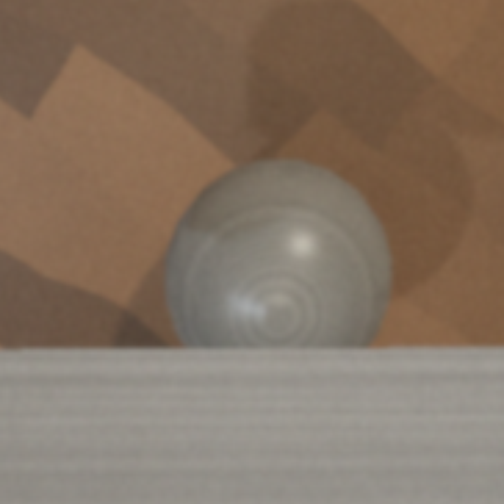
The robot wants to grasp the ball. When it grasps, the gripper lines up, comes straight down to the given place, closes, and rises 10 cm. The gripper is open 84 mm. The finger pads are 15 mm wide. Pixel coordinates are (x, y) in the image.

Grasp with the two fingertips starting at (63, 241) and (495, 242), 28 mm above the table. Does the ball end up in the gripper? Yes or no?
Yes
